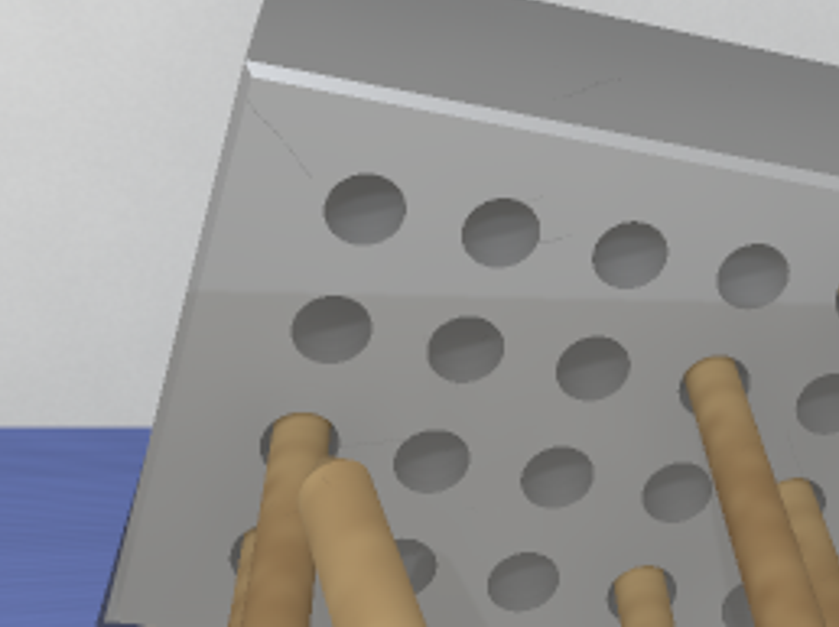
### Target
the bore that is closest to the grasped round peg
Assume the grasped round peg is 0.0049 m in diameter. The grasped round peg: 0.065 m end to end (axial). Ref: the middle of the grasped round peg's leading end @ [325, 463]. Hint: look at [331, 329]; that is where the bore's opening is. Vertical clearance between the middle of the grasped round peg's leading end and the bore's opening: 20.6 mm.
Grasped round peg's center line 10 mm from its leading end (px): [360, 568]
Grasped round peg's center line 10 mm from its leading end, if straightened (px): [312, 578]
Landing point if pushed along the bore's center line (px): [343, 288]
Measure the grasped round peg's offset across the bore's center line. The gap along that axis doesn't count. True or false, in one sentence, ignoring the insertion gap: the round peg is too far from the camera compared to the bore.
False, it is not too far from the camera.
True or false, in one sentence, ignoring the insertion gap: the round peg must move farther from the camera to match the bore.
True, it must move farther from the camera.
